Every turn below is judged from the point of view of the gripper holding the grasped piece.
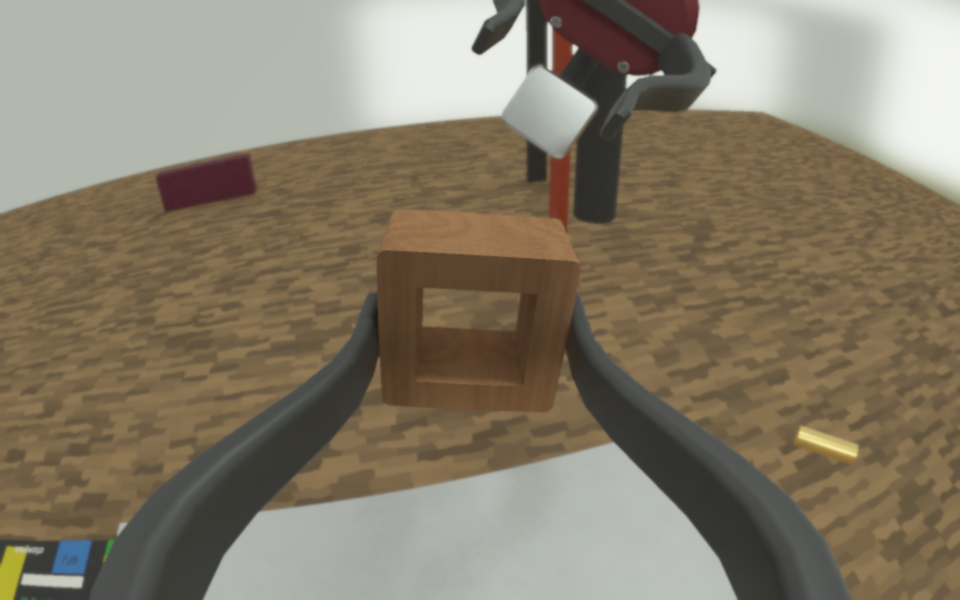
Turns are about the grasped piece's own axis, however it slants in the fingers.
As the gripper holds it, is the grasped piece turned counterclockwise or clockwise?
Clockwise

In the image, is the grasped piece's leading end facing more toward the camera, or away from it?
Away
